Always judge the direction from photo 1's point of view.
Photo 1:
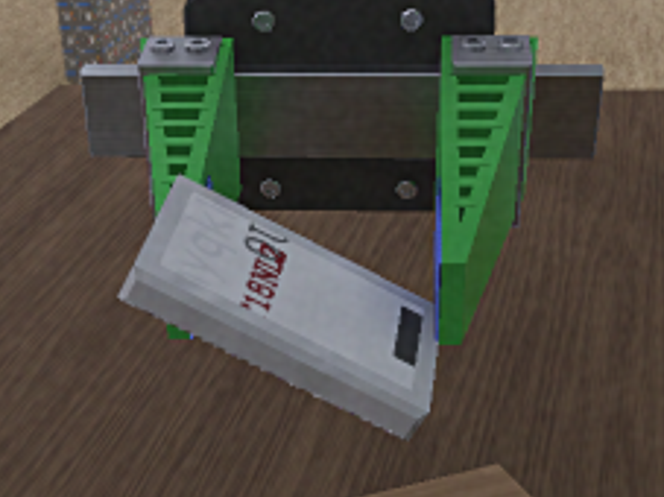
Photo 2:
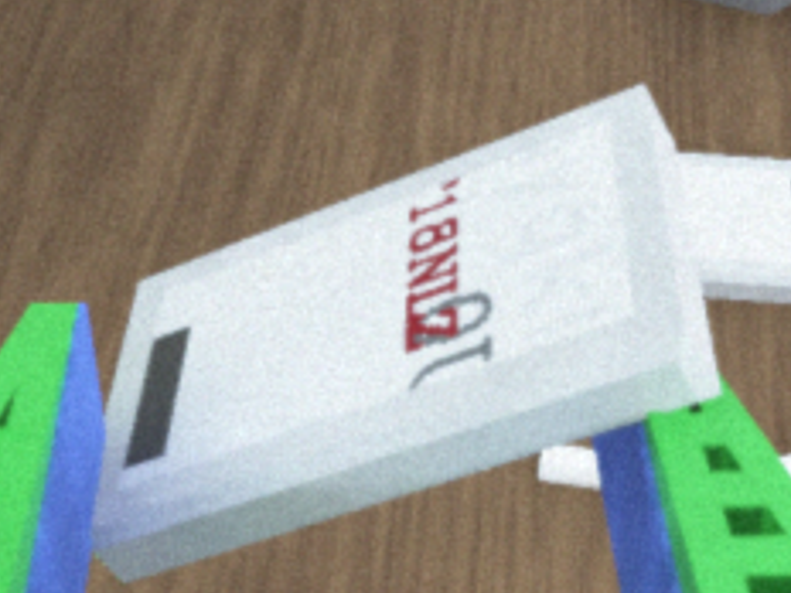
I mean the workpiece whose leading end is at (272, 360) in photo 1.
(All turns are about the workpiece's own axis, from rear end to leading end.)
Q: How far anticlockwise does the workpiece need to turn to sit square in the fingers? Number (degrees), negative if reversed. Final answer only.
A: 28
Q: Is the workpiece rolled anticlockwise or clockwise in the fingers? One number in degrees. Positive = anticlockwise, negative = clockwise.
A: -28
